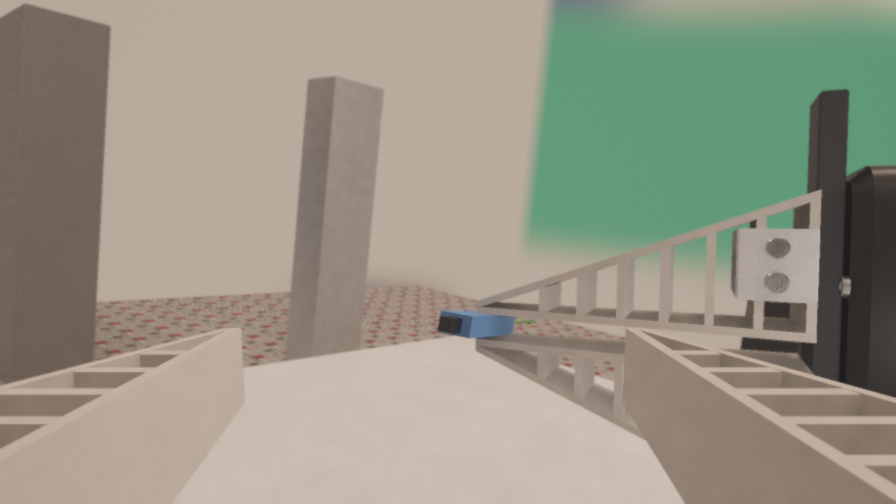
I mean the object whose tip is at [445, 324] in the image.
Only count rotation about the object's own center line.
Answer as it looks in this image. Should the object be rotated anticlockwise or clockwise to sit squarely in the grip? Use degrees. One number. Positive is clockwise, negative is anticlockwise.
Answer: -5.9
